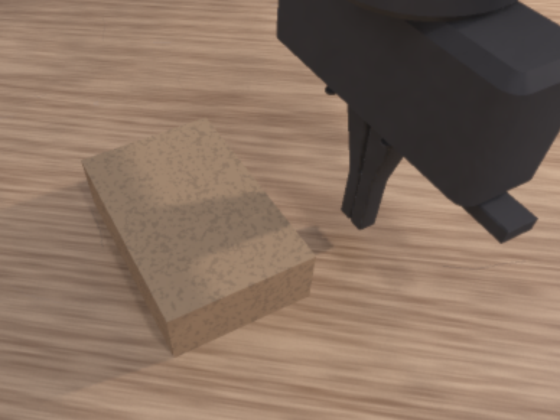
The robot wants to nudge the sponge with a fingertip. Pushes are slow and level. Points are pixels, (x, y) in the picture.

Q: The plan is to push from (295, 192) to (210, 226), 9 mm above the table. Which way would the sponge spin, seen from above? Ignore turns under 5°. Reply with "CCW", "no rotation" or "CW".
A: no rotation
